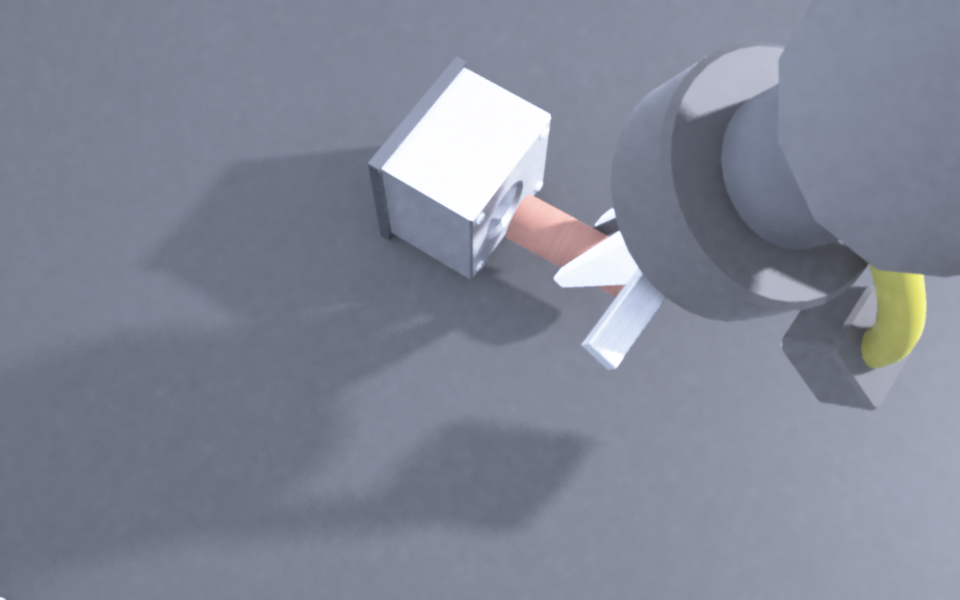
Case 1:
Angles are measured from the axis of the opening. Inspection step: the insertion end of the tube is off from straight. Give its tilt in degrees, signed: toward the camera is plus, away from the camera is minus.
3°
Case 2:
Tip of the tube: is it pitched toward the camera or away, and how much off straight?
Toward, 3°
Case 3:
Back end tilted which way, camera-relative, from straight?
Away from the camera.
